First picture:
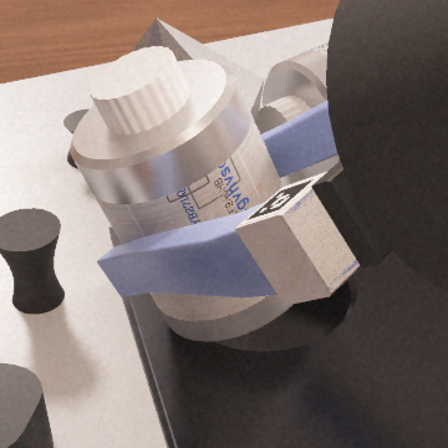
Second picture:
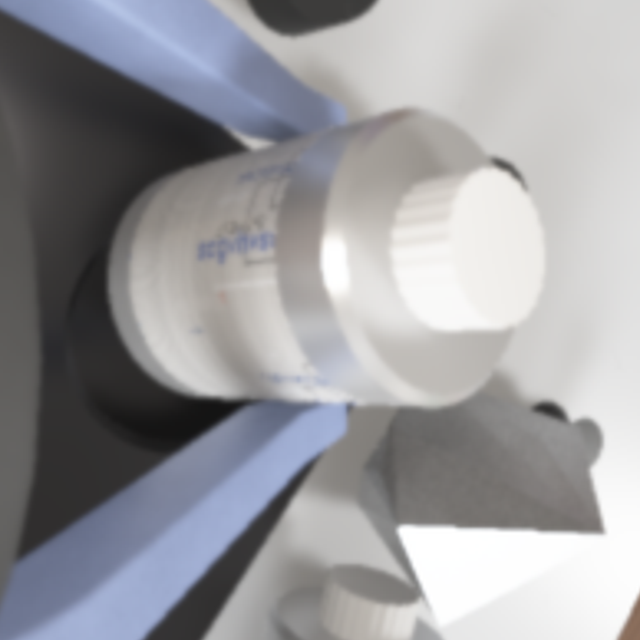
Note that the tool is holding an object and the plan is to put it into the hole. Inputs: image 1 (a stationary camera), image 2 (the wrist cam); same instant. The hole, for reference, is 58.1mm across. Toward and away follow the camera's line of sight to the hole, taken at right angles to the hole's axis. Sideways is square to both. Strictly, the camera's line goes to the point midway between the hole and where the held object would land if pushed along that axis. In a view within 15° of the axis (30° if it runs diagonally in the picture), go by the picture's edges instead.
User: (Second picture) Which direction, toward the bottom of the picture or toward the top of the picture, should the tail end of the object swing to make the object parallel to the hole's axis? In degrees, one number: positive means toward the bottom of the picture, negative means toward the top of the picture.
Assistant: 18
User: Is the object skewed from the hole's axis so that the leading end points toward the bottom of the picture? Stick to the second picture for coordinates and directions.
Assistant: Yes
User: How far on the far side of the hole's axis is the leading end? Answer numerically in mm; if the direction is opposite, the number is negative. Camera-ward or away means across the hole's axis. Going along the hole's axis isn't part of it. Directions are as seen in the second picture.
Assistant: -6.5
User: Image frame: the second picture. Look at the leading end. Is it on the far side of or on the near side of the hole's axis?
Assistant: Near side
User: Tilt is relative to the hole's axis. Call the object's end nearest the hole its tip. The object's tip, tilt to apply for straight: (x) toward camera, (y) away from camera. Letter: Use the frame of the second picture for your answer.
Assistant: y
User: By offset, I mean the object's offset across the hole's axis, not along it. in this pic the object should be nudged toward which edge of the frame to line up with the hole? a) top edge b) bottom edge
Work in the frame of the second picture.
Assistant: b
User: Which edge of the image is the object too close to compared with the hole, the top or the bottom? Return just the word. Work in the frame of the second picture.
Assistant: top
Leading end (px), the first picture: [240, 288]
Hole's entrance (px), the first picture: [265, 288]
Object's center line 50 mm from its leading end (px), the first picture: [178, 165]
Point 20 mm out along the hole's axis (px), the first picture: [264, 241]
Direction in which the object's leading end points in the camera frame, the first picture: [0.37, 0.70, 0.61]
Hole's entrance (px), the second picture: [193, 329]
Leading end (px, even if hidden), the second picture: [205, 281]
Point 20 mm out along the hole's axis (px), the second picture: [221, 346]
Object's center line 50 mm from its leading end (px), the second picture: [356, 263]
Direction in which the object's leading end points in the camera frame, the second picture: [-0.67, 0.11, 0.73]
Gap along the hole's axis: 8.9 mm
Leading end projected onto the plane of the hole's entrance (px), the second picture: [193, 276]
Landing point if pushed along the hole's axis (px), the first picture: [241, 309]
